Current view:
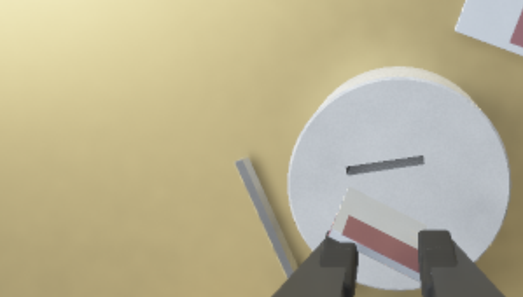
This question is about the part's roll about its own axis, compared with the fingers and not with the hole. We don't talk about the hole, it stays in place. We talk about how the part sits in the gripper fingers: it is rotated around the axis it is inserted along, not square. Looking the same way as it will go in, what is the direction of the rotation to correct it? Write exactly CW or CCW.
CCW
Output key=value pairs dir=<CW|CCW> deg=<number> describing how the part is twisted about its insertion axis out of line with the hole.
dir=CW deg=36
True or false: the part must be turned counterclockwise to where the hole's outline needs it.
True
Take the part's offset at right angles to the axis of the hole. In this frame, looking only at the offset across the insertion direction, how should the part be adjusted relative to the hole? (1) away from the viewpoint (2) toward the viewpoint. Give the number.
2
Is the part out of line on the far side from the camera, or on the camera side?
On the far side from the camera, 5.6 mm.
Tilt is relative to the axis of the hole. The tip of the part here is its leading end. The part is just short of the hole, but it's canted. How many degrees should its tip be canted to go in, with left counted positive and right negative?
+3°
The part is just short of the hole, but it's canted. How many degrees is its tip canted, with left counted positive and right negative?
-3°
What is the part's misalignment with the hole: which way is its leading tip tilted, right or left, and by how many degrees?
Right, 3 degrees
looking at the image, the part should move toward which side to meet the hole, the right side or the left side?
the left side
